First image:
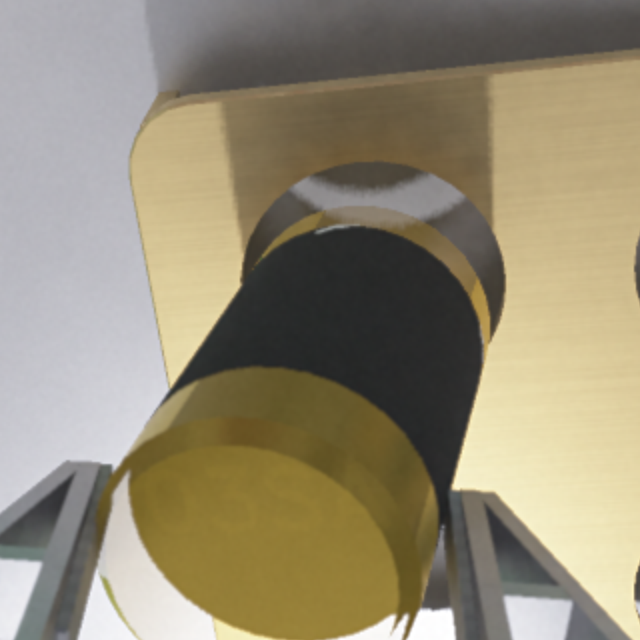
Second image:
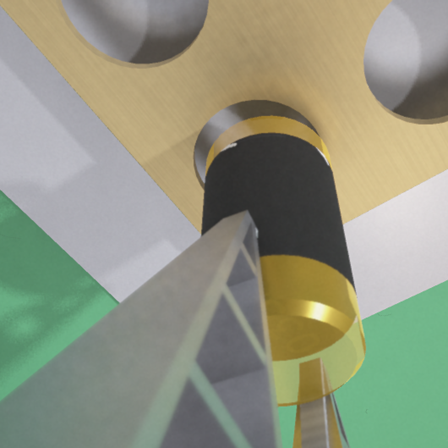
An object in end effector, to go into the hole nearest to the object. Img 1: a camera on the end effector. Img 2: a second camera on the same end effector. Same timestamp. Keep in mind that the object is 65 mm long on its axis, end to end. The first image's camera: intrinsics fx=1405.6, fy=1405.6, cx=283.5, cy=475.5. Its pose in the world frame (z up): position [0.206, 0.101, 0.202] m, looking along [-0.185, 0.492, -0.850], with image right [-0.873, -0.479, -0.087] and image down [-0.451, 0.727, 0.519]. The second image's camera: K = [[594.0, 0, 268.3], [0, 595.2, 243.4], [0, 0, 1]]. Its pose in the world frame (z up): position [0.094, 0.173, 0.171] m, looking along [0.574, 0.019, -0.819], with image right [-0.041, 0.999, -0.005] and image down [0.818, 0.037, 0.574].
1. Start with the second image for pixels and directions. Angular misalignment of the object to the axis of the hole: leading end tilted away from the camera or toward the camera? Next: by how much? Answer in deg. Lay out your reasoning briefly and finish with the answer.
If it were straight, the object would be seen about 28° from end-on
It's seen about 36° from end-on
Its rear end leans 36 - 28 = 8° away from the camera, so its leading end points toward the camera
=> toward, 8°

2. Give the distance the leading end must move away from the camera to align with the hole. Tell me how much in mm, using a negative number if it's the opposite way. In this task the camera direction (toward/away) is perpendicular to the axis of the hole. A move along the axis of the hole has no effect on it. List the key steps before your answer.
The second image: leading end at [268, 166], hole at [259, 162]
The first image: leading end at [368, 319], hole at [372, 289]
Let g be the gap along the axis, d the offset away from the second image's camera, and s the offset to the right in the second image
s ≈ 2.5 mm
In the second image it looks 0.8 mm out along the axis: 0.46 g + 0.89 d - 0.01 s = 0.8
In the first image it looks 4.0 mm out along the axis: 0.4 g - 0.39 d + 0.83 s = 4.0
Solving: g = 3.8 mm, d = -1.0 mm
=> 1.0

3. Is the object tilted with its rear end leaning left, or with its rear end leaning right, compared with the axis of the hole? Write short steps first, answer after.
Leading end at [268, 166]
50 mm back along its center line: [276, 305]
If it were straight, that would be at [266, 281]
The difference has a component of 11.1 px right
At about 4.82 px/mm, that's 11.1 / 4.82 = 2.3 mm
Its rear end leans asin(2.3 / 50) = 3° that way, so its leading end points left
=> right

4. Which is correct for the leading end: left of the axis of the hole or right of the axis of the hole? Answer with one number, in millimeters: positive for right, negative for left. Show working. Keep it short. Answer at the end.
Leading end at [268, 166], hole at [259, 162]
Gap along the axis ≈ 3.8 mm
Pushed straight in, it lands at [268, 159]
Its miss has a component of 9.1 px right
Scale that way ≈ 3.6 px/mm
Offset = 9.1 / 3.6 = 2.5 mm
=> 2.5
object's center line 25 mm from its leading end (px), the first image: [331, 399]
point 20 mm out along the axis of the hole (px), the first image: [366, 354]
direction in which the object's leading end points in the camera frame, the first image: [0.23, -0.49, 0.84]
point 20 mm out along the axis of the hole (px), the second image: [257, 199]
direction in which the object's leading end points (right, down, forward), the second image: [-0.04, -0.68, 0.73]
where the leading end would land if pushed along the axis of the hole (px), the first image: [369, 307]
